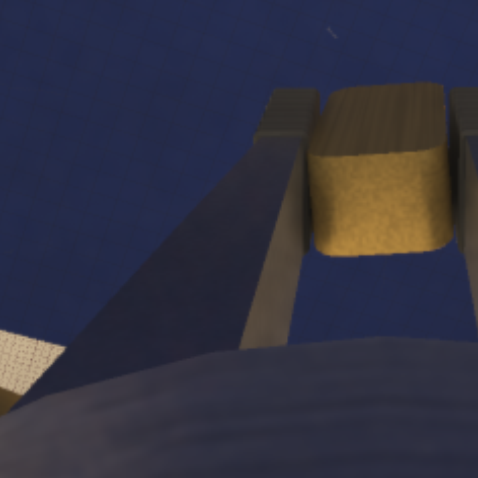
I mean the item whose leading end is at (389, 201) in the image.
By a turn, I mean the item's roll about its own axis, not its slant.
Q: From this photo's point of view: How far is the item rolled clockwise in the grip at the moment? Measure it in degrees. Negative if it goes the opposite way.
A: 3
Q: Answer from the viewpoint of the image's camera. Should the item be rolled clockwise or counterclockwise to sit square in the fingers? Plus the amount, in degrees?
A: Counterclockwise, 3 degrees
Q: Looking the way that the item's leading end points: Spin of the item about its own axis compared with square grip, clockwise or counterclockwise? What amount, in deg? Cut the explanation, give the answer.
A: Clockwise, 3 degrees
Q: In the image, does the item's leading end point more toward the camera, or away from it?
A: Away
